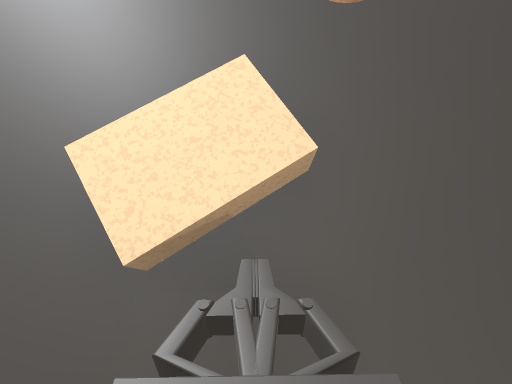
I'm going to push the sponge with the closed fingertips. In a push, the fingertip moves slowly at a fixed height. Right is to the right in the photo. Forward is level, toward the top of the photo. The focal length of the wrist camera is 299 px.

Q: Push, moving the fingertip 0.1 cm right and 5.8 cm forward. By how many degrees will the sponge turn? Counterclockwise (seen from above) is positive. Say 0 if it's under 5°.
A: 17
